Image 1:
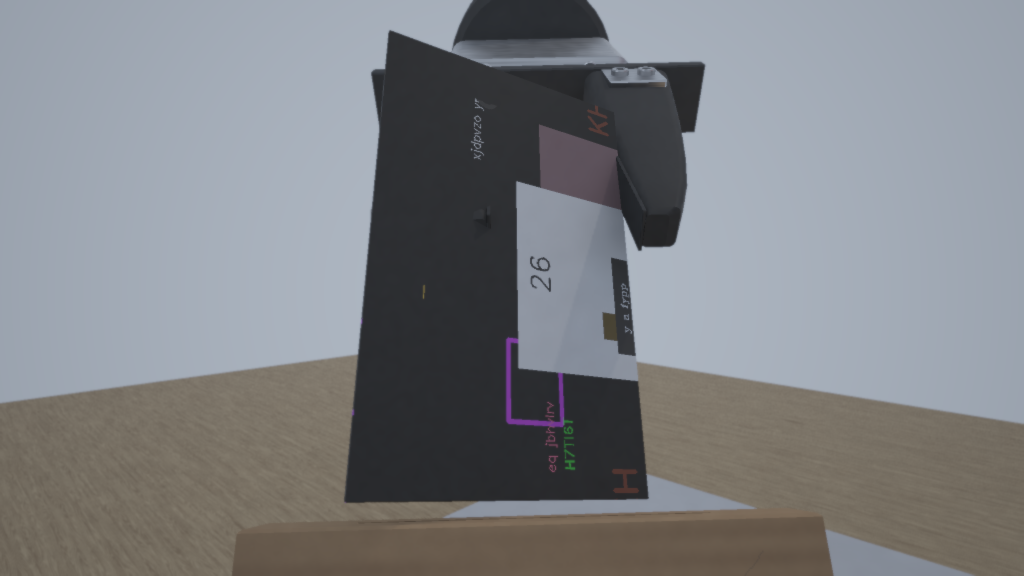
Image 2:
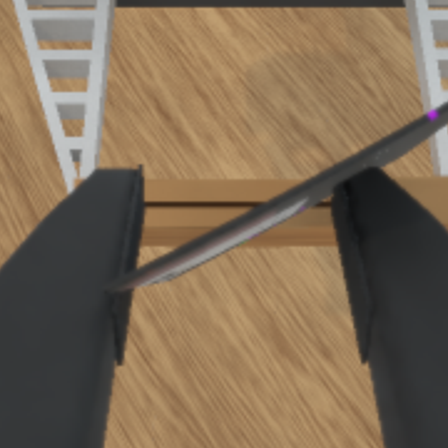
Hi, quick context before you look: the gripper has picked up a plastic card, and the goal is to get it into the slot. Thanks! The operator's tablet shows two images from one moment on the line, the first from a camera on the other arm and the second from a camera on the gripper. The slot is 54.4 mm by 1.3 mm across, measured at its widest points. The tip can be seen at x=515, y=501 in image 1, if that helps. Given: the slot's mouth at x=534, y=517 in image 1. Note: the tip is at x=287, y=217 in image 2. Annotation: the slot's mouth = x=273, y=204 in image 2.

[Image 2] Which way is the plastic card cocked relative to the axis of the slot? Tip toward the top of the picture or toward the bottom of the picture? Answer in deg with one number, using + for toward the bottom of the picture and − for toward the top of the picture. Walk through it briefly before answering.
Tip at x=287, y=217
50 mm back along its center line: x=306, y=197
If it were straight, that would be at x=312, y=178
The difference has a component of 19.3 px toward the bottom of the picture
At about 6.73 px/mm, that's 19.3 / 6.73 = 2.9 mm
Its rear end leans asin(2.9 / 50) = 3° that way, so its tip points toward the top of the picture
Final answer: -3

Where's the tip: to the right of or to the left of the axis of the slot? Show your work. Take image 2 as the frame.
Tip at x=287, y=217, slot at x=273, y=204
Gap along the axis ≈ 2.3 mm
Pushed straight in, it lands at x=286, y=218
Its miss has a component of 13.3 px right
Scale that way ≈ 4.84 px/mm
Offset = 13.3 / 4.84 = 2.7 mm
Final answer: right

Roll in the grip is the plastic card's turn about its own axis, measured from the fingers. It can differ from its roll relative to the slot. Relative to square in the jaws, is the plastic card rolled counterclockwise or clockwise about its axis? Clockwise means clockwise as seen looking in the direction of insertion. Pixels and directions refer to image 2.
counterclockwise

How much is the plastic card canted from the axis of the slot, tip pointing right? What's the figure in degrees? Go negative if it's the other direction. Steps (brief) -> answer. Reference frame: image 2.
Tip at x=287, y=217
50 mm back along its center line: x=306, y=197
If it were straight, that would be at x=312, y=178
The difference has a component of 6.0 px left
At about 6.8 px/mm, that's 6.0 / 6.8 = 0.9 mm
Its rear end leans asin(0.9 / 50) = 1° that way, so its tip points right
Final answer: 1

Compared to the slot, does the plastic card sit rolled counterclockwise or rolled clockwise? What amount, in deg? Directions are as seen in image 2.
28° counterclockwise

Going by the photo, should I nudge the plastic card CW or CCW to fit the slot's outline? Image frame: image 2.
Nudge it 28° CW.

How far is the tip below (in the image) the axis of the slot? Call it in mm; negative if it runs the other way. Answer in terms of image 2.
2.9

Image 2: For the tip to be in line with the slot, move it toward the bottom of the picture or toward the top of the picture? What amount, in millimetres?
2.9 mm up
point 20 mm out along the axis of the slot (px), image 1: x=529, y=387
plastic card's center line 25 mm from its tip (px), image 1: x=514, y=349
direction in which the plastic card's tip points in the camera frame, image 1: [0.01, 0.93, -0.36]
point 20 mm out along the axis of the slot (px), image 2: x=279, y=190
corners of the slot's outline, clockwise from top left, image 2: x=146, y=201, x=398, y=199, x=398, y=205, x=146, y=207
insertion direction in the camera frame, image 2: [0.00, 0.33, 0.94]
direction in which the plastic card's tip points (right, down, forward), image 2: [0.02, 0.28, 0.96]
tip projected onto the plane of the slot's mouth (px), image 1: x=516, y=516

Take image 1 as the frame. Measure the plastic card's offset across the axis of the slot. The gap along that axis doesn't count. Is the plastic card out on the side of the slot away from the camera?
Yes

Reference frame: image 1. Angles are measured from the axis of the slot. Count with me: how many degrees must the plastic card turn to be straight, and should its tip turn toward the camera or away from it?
3 degrees, away from the camera.

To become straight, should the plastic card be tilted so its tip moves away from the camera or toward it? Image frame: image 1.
It should be tilted so its tip moves away from the camera.
